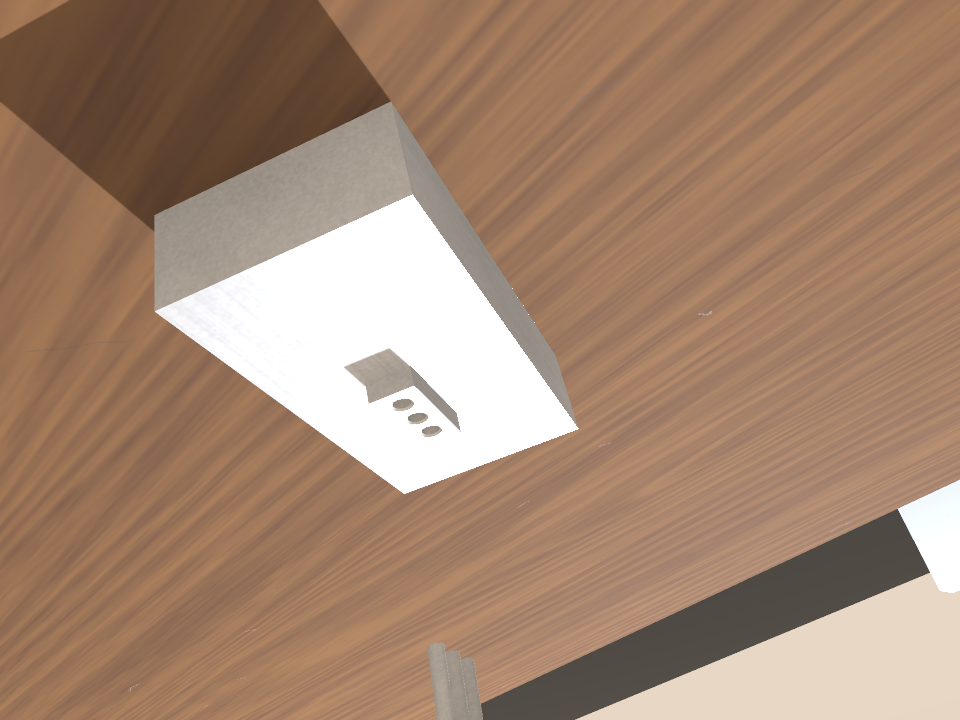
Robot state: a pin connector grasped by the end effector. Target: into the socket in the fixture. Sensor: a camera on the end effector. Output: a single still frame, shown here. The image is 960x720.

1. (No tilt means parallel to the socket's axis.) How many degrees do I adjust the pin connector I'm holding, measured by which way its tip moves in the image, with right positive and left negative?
-2°
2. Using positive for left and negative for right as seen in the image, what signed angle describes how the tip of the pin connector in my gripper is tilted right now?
-2°
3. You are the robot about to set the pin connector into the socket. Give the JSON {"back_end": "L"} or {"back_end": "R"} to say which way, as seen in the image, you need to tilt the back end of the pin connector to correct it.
{"back_end": "R"}
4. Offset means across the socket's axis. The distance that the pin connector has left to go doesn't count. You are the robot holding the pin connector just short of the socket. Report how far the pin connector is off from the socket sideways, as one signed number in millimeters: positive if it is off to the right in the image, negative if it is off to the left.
-1 mm
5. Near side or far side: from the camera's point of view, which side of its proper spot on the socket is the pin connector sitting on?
Near side
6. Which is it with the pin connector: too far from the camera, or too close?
Too close to the camera, 4 mm.
